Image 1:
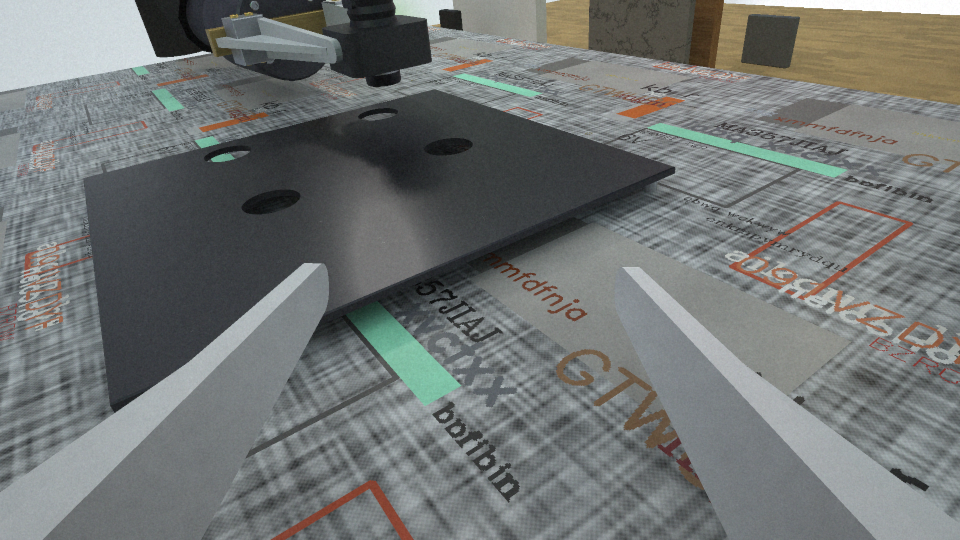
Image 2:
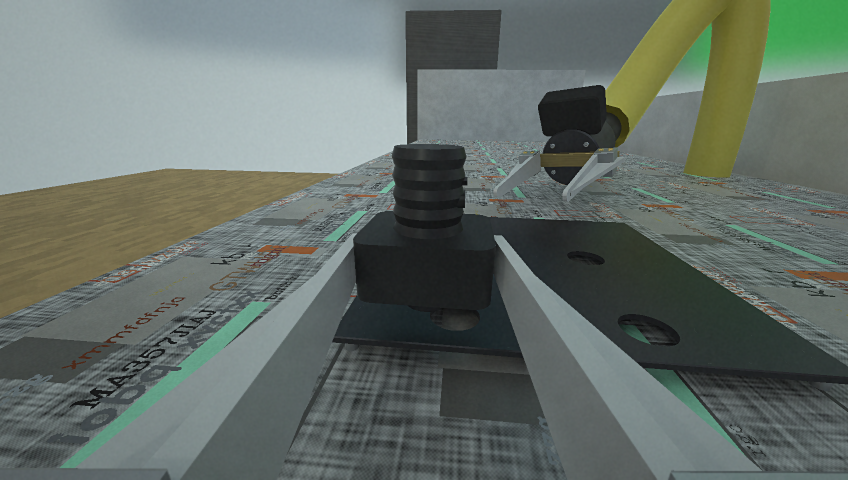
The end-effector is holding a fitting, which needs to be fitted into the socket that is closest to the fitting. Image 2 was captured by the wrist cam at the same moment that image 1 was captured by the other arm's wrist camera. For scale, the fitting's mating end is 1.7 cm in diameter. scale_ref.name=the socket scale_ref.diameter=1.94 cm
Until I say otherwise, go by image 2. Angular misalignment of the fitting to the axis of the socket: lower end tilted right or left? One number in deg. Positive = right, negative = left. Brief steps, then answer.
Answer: Lower end at (427, 299)
50 mm back along its center line: (429, 153)
If it were straight, that would be at (429, 153)
The difference has a component of 0.0 px right
At about 3.34 px/mm, that's 0.0 / 3.34 = 0.0 mm
Its top leans asin(0.0 / 50) = 0° that way
Answer: 0

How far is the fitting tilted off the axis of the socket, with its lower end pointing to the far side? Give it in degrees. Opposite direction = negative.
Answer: 0

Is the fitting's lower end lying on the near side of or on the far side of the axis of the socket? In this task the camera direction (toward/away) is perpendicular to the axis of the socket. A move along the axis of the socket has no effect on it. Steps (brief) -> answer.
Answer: Image 2: lower end at (427, 299), socket at (454, 315)
Image 1: lower end at (384, 82), socket at (378, 114)
Let g be the gap along the axis, d the offset away from image 2's camera, and s the offset to the right in image 2
s ≈ -10.2 mm
In image 2 it looks 4.9 mm out along the axis: 0.83 g + 0.55 d + 0.03 s = 4.9
In image 1 it looks 14.3 mm out along the axis: 0.96 g - 0.24 d - 0.11 s = 14.3
Solving: g = 11.7 mm, d = -8.2 mm
Answer: Near side

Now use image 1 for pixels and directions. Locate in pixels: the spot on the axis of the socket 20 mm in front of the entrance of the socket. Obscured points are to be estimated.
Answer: (370, 71)

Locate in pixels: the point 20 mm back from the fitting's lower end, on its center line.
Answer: (376, 38)

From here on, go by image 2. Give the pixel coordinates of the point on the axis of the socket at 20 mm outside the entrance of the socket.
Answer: (456, 268)

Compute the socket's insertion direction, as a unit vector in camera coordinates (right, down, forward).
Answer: [-0.01, 0.94, 0.34]

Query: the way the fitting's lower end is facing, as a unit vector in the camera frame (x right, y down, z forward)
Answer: [-0.01, 0.94, 0.34]

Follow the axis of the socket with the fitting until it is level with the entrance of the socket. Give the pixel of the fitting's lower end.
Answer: (427, 326)

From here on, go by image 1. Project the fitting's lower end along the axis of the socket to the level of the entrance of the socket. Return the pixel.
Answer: (388, 106)
